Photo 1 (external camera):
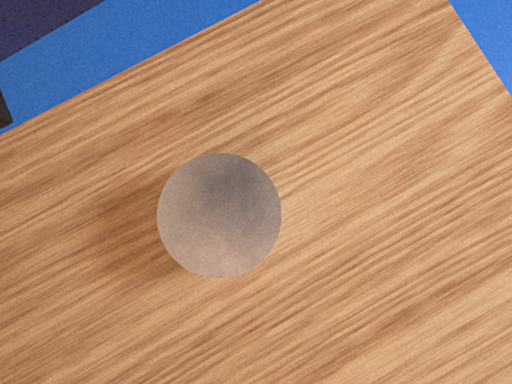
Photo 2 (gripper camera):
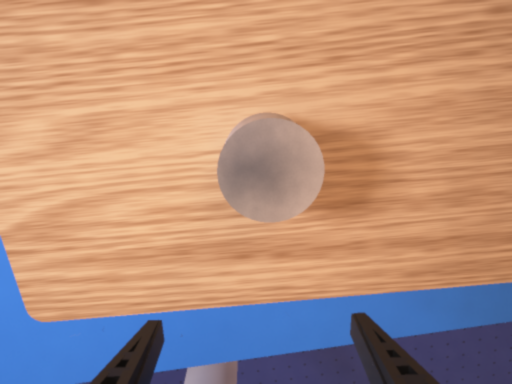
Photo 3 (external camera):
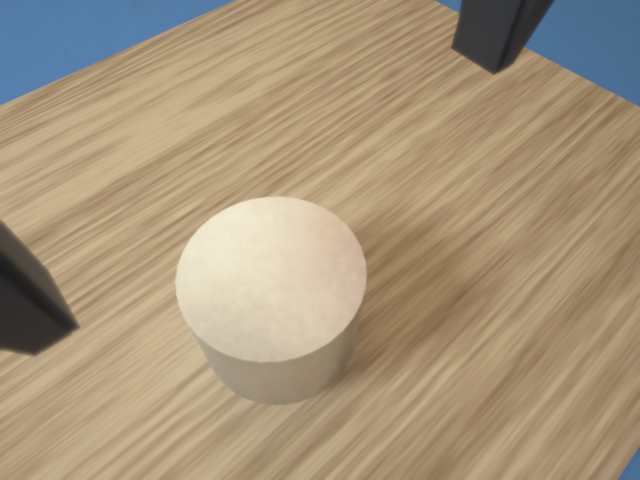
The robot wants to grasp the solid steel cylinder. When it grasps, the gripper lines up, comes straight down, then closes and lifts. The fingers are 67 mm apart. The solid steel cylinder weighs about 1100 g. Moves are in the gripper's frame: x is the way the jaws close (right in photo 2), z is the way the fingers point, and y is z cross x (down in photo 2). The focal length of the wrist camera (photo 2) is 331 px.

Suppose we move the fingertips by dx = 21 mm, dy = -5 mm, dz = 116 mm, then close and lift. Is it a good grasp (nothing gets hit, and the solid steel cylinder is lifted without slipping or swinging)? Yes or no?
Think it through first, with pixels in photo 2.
Open fingertips: (235, 206) and (332, 202)
Their height above the table: 17 mm
Way in: clear.
The fingers overlap it by 29 mm from their tips.
They meet a corner or a slope.
That's too steep for friction to hold.
Answer: No
